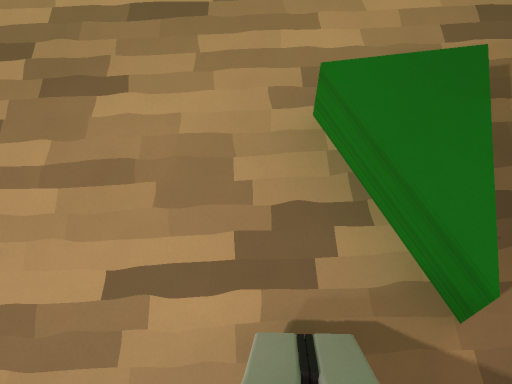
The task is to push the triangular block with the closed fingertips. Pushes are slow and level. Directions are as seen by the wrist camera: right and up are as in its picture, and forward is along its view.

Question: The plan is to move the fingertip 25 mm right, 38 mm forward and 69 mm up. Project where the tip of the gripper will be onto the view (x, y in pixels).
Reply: (371, 98)

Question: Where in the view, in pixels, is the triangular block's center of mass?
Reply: (418, 145)

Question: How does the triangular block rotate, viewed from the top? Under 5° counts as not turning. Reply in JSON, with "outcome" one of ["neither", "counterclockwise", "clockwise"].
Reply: {"outcome": "clockwise"}

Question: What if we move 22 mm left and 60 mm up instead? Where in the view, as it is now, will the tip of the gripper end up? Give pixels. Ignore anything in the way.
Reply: (209, 107)
